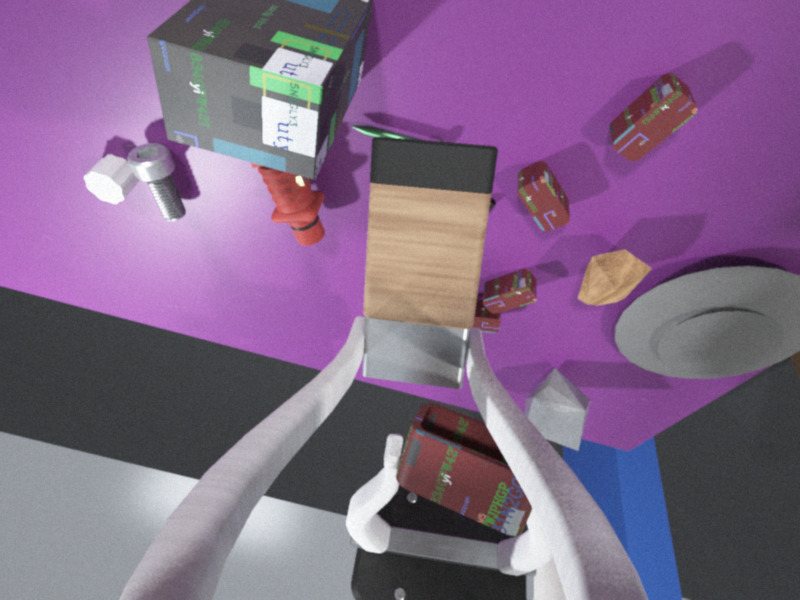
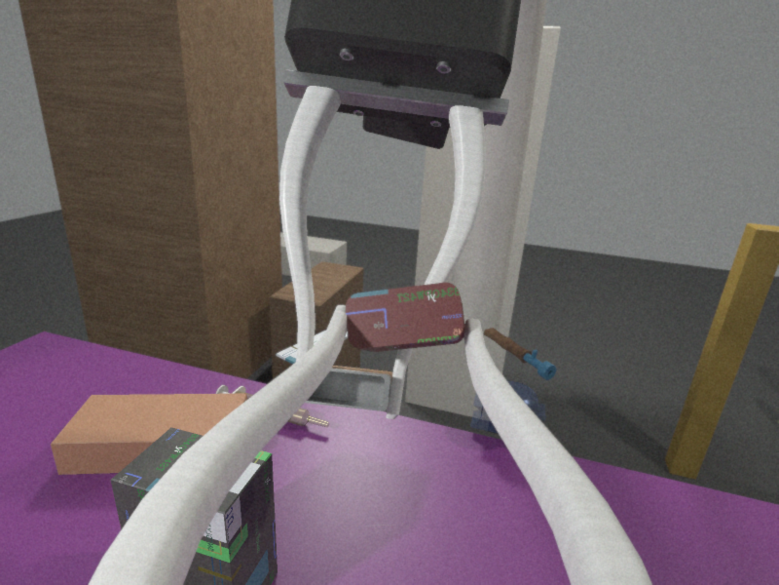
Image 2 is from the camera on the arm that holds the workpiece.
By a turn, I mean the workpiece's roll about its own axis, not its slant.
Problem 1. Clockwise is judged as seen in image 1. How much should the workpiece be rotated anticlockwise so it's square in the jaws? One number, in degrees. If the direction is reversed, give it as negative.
+11
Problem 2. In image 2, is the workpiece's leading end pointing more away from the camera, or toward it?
away
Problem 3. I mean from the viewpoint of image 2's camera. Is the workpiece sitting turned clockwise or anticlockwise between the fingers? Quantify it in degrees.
anticlockwise, 11 degrees
